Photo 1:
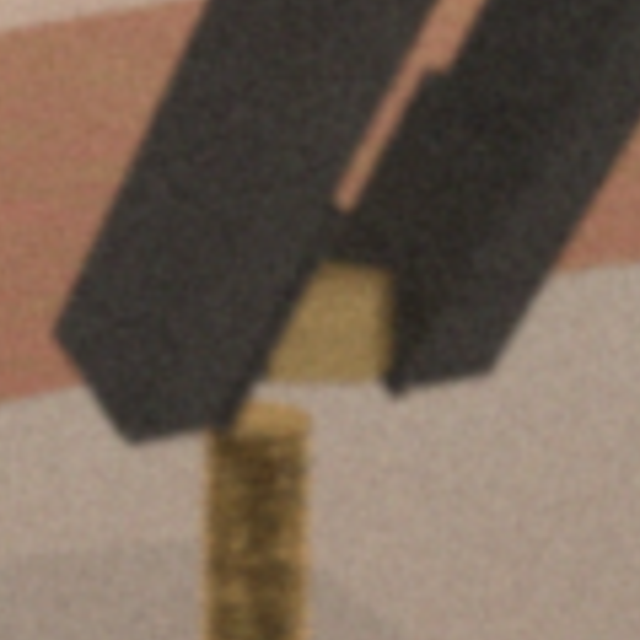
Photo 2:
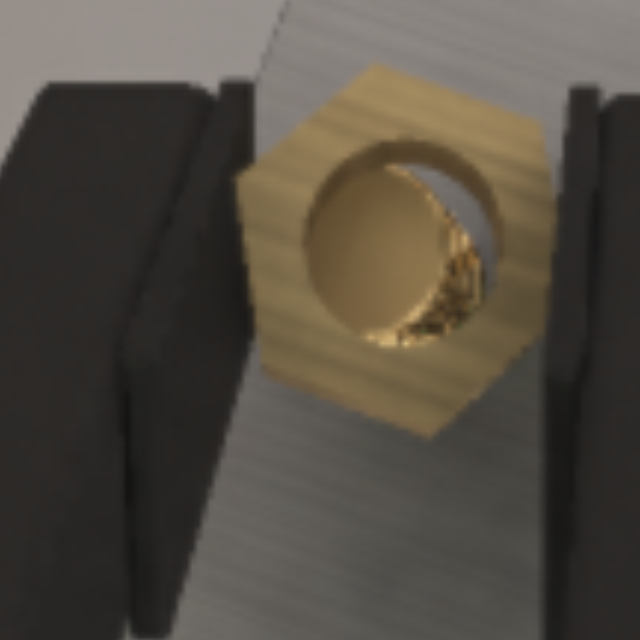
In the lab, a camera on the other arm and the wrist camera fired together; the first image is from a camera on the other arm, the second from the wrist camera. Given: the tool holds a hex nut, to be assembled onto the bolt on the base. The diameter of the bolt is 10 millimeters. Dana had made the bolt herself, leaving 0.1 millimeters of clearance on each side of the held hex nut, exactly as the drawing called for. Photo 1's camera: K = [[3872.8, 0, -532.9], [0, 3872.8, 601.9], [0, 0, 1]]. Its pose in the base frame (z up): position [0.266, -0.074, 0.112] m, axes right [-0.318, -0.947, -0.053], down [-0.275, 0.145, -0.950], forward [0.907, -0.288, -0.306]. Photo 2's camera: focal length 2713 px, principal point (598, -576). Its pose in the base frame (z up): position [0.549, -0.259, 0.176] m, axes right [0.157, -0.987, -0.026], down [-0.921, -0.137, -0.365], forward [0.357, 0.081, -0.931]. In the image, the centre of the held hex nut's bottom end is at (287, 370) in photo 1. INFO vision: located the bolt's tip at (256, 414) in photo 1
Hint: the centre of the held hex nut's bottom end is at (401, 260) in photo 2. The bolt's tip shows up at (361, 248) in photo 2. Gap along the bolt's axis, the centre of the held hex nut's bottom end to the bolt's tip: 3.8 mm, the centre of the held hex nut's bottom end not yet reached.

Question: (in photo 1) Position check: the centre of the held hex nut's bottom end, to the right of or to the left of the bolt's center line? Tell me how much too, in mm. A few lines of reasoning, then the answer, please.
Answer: Leading end at (287, 370), bolt at (256, 414)
Gap along the axis ≈ 3.8 mm
Pushed straight on, it lands at (287, 411)
Its miss has a component of 30.5 px to the right
Scale that way ≈ 11.6 px/mm
Offset = 30.5 / 11.6 = 2.6 mm
=> right, 2.6 mm

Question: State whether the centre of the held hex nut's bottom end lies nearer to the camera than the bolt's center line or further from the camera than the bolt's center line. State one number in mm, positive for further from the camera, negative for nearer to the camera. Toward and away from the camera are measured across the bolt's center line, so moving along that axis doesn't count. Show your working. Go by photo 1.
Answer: Leading end at (287, 370), bolt at (256, 414)
Gap along the axis ≈ 3.8 mm
Pushed straight on, it lands at (287, 411)
Its miss has a component of 2.7 px further from the camera
Scale that way ≈ 3.01 px/mm
Offset = 2.7 / 3.01 = 0.9 mm
=> 0.9

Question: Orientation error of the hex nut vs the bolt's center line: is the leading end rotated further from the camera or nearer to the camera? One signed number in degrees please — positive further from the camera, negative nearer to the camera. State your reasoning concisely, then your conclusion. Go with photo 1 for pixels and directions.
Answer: If it were straight, the hex nut would be seen about 75° from end-on
It's seen about 81° from end-on
Its back end leans 81 - 75 = 6° further from the camera, so its leading end points nearer to the camera
=> -6

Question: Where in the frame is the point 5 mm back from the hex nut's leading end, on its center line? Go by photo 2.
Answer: (403, 249)

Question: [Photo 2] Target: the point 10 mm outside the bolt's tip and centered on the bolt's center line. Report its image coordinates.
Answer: (340, 233)

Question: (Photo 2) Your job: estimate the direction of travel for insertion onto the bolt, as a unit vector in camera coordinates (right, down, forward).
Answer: [0.03, 0.36, 0.93]

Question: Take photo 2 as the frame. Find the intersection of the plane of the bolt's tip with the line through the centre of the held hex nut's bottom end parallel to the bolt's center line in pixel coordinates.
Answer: (408, 266)
